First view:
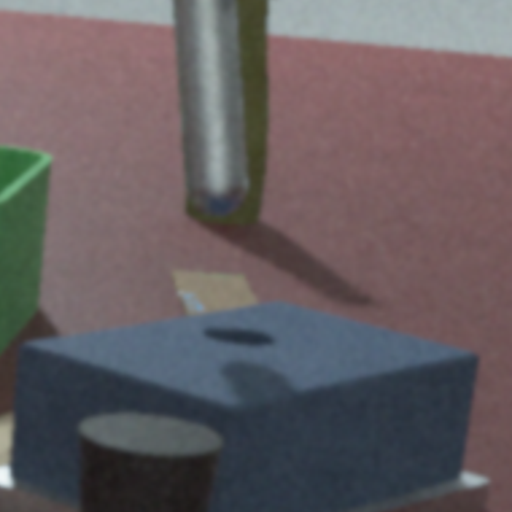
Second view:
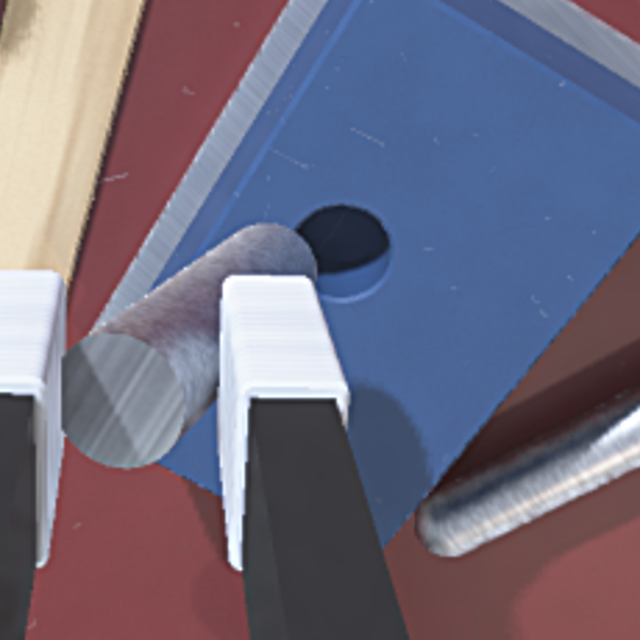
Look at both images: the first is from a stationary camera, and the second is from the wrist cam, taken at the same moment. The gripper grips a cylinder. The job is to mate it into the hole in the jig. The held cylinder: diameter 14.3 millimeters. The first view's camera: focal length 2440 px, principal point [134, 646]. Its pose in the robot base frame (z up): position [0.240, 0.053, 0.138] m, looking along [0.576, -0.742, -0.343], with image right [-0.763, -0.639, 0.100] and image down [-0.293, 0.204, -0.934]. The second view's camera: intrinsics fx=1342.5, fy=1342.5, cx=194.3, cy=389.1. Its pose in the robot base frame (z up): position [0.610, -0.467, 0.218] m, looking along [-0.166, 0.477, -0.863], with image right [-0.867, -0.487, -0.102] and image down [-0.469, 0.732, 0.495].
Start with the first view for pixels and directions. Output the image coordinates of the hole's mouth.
[240, 336]

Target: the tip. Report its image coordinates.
[218, 215]

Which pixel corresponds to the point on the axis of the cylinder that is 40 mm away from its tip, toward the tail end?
[206, 37]

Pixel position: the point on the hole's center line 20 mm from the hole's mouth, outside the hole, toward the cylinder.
[250, 249]

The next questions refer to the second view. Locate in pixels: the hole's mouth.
[340, 254]

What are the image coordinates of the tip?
[278, 264]

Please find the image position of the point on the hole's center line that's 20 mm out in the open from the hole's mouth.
[339, 308]

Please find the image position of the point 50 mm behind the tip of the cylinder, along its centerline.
[165, 360]

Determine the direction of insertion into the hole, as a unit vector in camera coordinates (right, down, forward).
[0.10, -0.49, 0.86]

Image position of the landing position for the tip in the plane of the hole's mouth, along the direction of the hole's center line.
[285, 199]

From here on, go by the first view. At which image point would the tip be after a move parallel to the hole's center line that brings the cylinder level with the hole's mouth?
[206, 322]

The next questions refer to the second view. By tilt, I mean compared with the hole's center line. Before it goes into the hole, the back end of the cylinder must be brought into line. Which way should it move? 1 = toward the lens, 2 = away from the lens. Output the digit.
2

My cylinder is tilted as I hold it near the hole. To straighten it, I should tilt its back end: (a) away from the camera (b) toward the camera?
a

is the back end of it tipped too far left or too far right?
left

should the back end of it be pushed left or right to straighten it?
right

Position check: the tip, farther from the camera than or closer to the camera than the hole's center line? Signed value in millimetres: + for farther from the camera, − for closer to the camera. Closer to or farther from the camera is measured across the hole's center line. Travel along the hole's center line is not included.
-9.0

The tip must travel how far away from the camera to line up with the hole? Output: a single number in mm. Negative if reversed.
9.0

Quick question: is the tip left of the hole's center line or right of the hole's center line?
left

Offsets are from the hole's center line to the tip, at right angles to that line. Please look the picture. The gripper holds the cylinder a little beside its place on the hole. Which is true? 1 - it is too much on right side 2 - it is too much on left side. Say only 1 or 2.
2

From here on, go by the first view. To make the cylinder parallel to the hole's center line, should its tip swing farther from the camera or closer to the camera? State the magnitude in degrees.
farther, 13°

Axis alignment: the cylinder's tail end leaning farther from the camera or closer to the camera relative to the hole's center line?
farther
